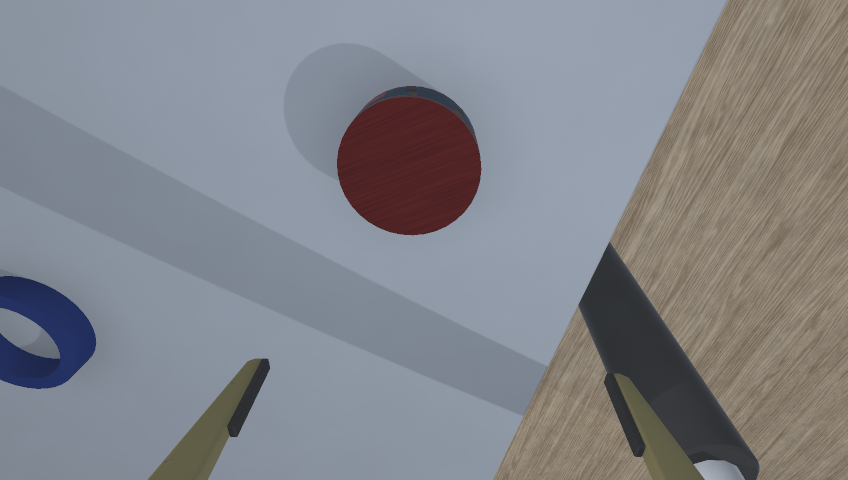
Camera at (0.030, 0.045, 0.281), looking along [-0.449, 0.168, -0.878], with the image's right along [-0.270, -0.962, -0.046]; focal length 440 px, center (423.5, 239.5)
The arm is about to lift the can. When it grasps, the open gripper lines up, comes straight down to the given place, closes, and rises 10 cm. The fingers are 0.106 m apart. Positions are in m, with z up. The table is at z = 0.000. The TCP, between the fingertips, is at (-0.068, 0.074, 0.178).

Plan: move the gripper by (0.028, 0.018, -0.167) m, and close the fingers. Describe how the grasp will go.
It's held firmly, and lifts cleanly.
